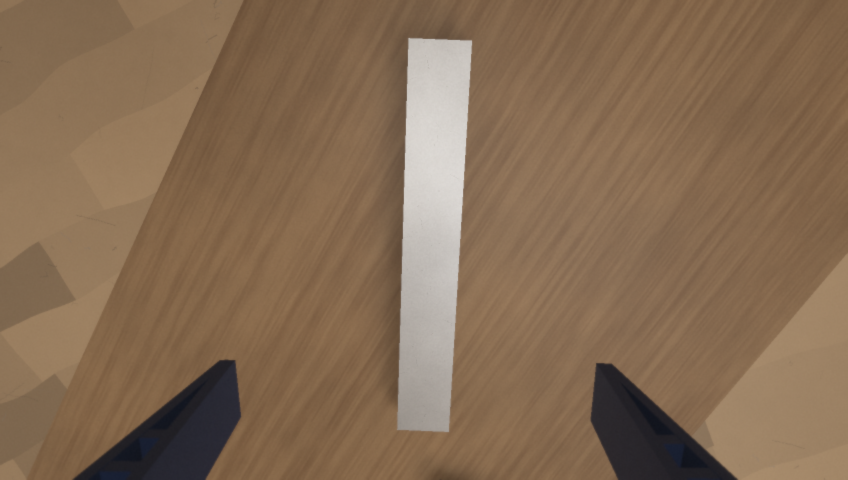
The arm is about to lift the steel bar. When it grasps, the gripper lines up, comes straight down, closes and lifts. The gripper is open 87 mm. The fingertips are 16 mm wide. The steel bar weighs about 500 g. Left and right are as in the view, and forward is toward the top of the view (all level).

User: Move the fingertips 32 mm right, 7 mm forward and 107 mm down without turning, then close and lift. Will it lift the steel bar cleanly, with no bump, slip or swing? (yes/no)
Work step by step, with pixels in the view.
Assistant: Open fingertips: [395, 242] and [594, 243]
Their height above the table: 3 mm
Way in: clear.
The fingers overlap it by 13 mm from their tips.
Width at the pads: 23 mm
Once gripped, the pads press on it head-on.
Weight: about 500 g
Center of mass: [430, 249], 2 mm horizontally from the middle of where it's gripped
The pads can hold that.
Answer: yes

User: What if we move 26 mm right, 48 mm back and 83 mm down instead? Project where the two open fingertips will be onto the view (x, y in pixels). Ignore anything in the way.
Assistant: [379, 383] and [585, 385]

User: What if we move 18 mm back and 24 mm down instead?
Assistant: [272, 398] and [563, 401]

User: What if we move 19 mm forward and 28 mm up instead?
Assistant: [173, 378] and [649, 382]

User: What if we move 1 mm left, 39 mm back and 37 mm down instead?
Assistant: [284, 432] and [545, 434]

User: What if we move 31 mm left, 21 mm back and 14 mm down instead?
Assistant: [154, 428] and [462, 432]

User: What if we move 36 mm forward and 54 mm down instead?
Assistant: [287, 200] and [552, 202]

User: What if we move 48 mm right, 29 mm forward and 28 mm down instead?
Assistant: [431, 245] and [742, 247]
